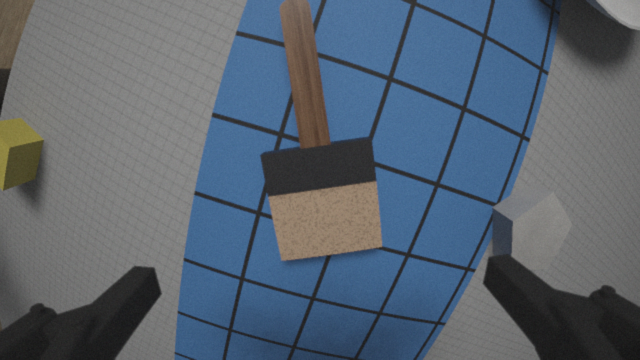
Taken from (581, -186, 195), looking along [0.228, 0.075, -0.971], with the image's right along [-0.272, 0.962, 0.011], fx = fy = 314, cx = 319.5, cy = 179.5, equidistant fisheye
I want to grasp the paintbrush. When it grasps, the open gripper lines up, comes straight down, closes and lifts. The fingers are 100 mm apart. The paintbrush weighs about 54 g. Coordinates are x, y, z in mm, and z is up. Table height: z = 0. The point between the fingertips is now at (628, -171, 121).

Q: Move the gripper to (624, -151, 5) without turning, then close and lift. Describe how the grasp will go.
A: A finger hits the paintbrush on the way in.
